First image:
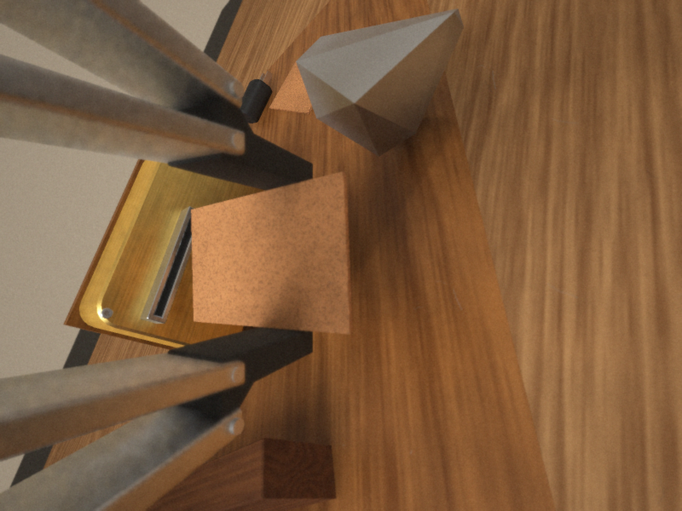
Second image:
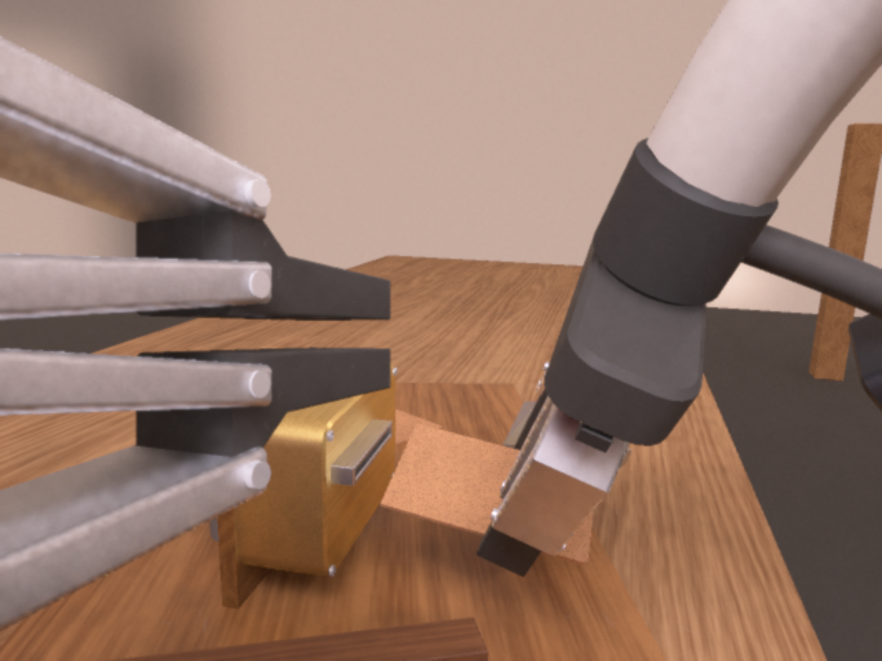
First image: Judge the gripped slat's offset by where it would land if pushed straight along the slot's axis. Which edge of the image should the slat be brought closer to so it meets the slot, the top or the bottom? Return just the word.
top

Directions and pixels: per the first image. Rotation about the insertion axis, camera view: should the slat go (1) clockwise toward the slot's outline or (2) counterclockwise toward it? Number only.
1

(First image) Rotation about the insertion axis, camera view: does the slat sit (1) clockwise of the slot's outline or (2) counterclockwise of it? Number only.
2

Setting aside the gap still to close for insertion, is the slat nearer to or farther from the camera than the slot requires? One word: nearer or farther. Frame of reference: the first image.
farther

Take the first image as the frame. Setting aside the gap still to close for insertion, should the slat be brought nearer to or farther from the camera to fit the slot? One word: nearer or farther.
nearer

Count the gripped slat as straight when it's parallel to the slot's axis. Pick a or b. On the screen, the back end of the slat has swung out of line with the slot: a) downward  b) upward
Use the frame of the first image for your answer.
a

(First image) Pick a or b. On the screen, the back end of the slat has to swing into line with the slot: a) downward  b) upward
b

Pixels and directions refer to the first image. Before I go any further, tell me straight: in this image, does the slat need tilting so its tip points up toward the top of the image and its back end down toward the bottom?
No

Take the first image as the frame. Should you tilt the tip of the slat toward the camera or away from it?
away

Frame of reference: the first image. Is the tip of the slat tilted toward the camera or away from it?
toward
